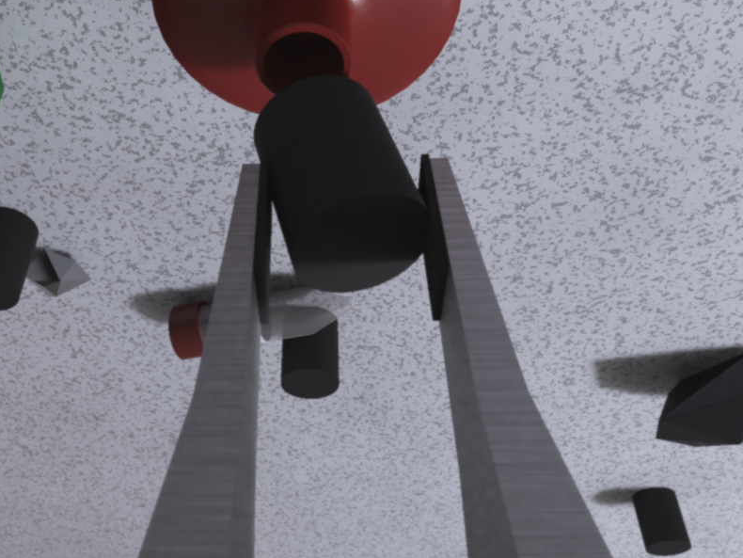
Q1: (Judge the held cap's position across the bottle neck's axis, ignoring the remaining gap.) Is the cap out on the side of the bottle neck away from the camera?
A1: Yes
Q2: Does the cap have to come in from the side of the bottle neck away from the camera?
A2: Yes
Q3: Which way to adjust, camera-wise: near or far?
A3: Near.
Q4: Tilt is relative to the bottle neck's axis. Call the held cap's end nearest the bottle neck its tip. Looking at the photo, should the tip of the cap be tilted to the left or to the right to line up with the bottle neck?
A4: To the right.
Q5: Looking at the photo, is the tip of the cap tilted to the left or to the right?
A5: To the left.
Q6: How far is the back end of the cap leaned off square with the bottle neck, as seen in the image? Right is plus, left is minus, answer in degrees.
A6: 15°
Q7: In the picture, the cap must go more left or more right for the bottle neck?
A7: More left
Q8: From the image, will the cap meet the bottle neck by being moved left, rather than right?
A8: Yes
